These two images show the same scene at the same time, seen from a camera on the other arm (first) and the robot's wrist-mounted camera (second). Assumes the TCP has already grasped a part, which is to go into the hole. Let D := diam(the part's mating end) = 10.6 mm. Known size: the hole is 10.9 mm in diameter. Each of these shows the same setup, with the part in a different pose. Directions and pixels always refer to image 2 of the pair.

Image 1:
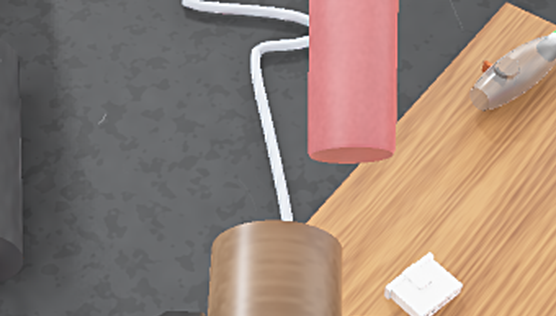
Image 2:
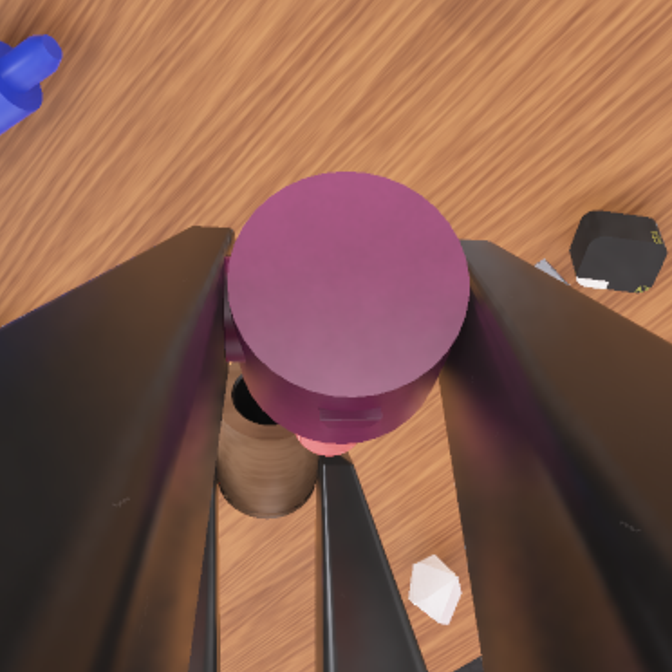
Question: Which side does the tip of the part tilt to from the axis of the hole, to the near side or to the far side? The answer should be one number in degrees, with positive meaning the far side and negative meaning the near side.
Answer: +21.4
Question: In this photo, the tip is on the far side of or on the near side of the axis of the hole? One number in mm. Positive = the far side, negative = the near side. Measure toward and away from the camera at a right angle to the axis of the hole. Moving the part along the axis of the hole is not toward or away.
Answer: -9.9
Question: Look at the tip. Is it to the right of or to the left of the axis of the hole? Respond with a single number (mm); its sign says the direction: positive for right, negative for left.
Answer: +9.1
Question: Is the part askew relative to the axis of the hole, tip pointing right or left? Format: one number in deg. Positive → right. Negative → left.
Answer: +0.6
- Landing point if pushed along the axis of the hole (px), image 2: (325, 451)
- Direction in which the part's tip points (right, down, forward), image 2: [-0.01, 0.34, 0.94]

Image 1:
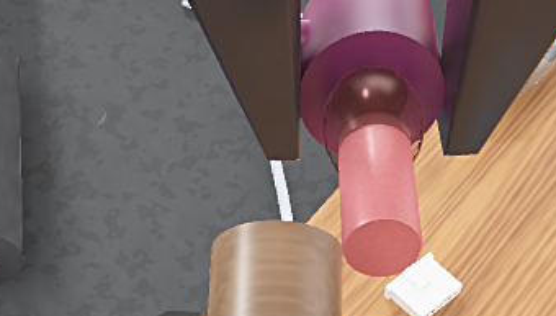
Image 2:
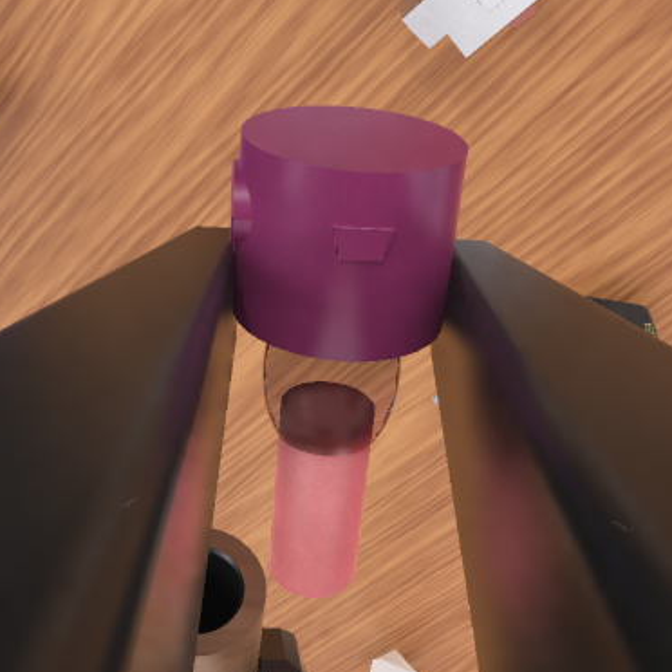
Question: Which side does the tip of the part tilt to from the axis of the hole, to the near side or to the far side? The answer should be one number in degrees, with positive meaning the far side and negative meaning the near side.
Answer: -21.4
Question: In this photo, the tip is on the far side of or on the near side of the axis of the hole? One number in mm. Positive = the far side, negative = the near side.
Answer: +2.9
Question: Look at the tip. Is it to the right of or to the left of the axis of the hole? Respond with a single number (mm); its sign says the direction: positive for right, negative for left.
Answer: +13.7
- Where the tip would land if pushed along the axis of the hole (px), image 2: (310, 577)
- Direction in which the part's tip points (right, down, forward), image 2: [-0.07, 0.90, 0.43]

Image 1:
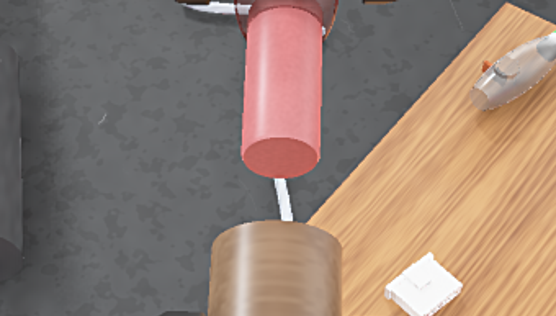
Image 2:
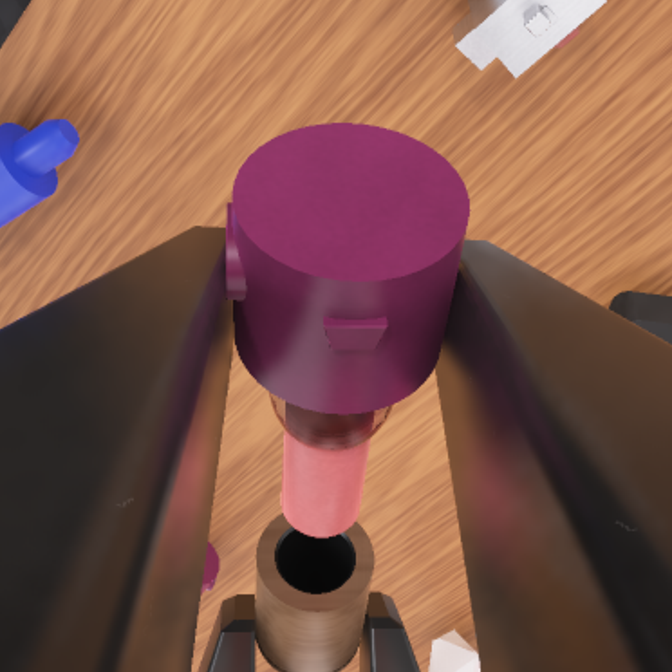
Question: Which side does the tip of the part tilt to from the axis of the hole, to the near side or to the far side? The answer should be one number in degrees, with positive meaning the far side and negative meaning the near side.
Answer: 0.0
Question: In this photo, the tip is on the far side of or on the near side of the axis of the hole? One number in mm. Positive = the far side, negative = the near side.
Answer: 0.0
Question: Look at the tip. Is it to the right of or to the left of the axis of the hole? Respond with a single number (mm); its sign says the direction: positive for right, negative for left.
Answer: 0.0
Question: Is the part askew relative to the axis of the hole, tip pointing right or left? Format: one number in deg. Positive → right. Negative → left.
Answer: 0.0
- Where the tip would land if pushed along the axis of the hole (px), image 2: (315, 556)
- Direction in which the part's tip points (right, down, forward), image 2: [-0.04, 0.68, 0.73]

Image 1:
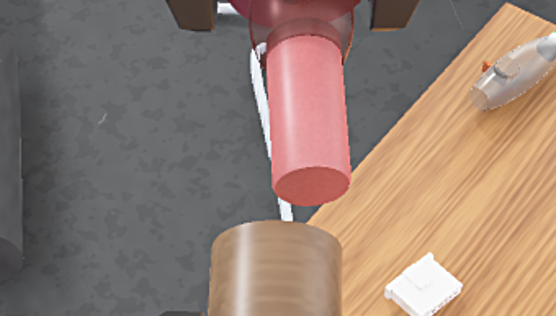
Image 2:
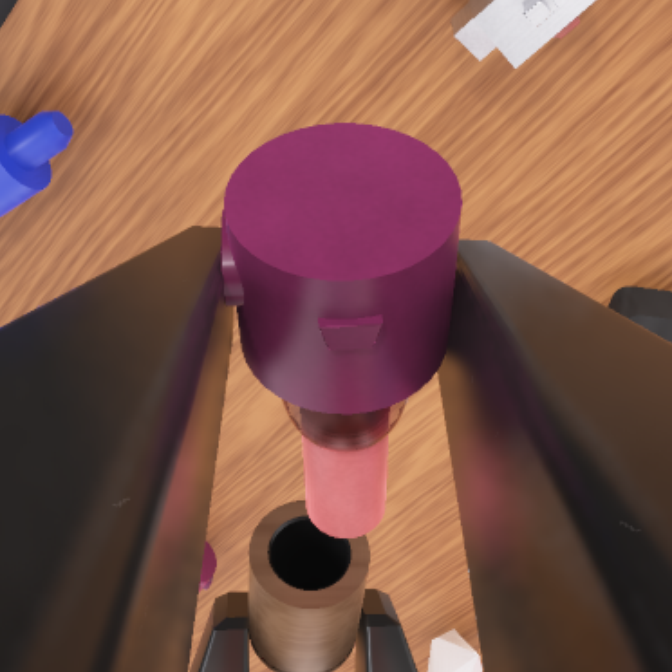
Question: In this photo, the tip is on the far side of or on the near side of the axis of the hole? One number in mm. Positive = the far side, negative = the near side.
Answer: +1.7
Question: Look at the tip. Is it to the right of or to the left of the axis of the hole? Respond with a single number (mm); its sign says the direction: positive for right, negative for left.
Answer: +4.2
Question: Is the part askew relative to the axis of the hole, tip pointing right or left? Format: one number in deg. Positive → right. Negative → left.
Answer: +4.4
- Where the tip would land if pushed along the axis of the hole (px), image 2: (340, 545)
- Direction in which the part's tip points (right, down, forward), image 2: [0.04, 0.68, 0.73]
